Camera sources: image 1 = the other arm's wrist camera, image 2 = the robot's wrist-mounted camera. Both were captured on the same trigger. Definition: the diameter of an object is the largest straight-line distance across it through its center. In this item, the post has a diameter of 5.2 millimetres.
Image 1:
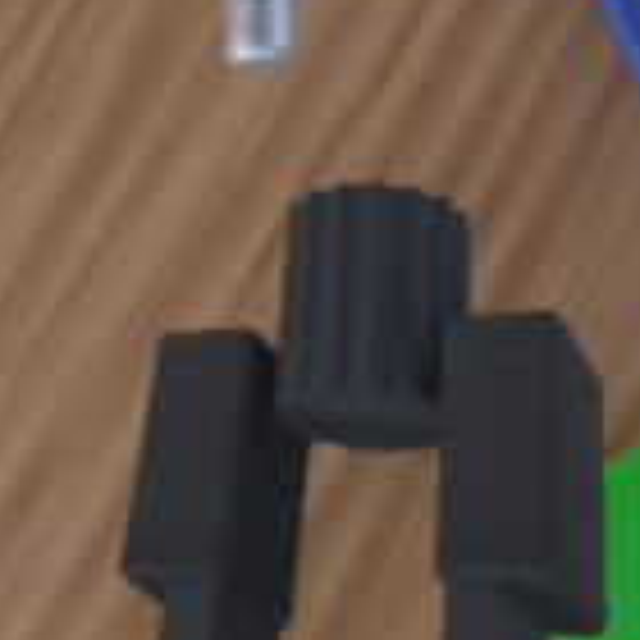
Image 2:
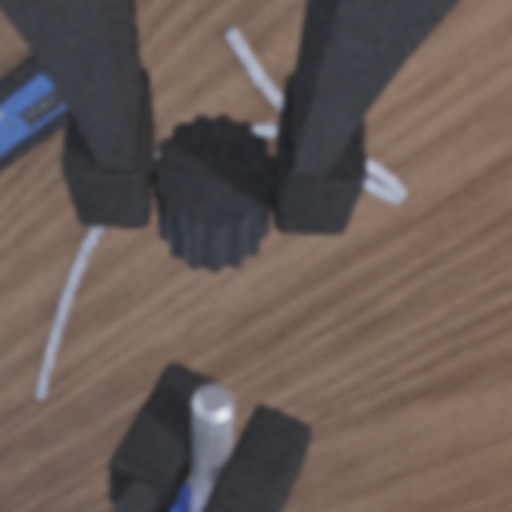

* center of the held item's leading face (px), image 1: [379, 221]
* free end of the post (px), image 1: [259, 66]
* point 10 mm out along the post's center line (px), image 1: [254, 205]
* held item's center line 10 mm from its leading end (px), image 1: [373, 343]
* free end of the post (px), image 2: [214, 399]
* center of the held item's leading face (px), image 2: [213, 219]
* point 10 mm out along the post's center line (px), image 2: [216, 364]
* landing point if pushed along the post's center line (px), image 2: [212, 243]
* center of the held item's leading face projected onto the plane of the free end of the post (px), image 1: [378, 147]
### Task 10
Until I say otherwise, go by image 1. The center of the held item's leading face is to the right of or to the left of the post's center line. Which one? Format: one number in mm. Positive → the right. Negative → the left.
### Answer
9.4
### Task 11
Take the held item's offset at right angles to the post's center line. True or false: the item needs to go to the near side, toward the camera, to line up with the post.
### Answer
True
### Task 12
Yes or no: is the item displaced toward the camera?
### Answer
No
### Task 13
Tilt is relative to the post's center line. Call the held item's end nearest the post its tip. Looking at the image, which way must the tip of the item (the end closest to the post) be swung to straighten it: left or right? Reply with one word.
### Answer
left
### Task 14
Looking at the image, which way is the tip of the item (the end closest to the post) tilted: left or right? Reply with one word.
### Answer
right
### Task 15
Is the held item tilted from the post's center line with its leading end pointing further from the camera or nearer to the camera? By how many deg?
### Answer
10° further
